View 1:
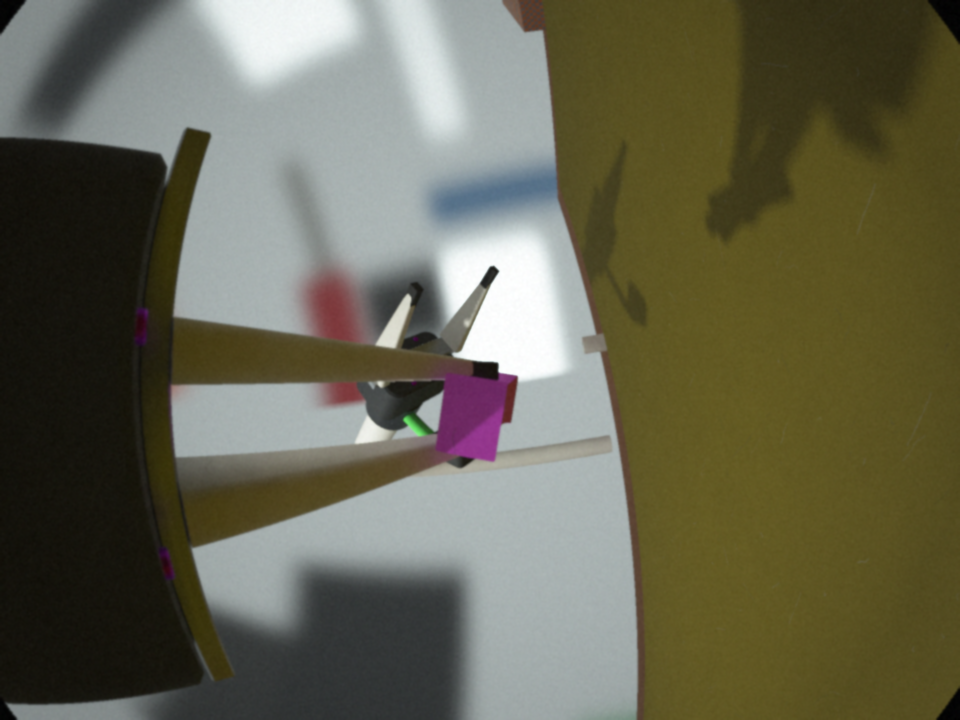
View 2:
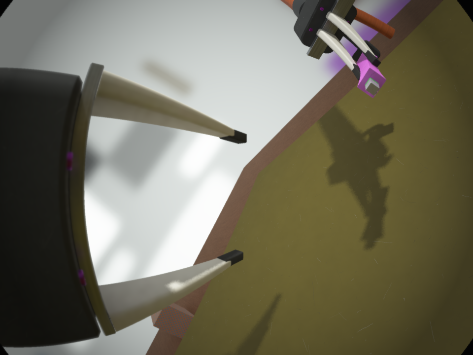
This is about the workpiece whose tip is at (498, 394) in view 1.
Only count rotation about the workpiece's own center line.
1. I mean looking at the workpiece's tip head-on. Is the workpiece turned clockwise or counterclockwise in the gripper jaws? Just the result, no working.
counterclockwise
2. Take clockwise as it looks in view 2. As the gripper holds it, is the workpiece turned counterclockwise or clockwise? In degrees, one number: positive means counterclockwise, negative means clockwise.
7
